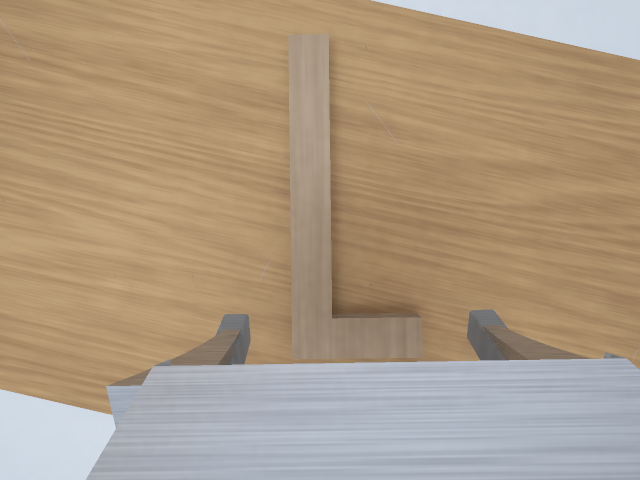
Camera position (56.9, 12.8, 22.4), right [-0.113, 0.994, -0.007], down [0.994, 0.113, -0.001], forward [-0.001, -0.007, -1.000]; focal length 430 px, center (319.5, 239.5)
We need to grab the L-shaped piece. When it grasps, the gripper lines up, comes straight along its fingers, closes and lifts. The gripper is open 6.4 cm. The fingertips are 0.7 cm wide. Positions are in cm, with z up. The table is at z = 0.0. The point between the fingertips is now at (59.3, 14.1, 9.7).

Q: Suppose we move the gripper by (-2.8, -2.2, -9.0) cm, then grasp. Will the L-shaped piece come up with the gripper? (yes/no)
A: yes

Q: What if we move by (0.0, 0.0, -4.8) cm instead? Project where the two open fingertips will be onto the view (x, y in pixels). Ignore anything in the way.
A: (270, 303) and (427, 301)

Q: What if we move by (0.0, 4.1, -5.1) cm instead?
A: (370, 314) and (526, 311)

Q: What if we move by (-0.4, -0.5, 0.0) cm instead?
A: (235, 312) and (452, 309)

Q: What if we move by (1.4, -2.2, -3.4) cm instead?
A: (204, 340) and (374, 337)
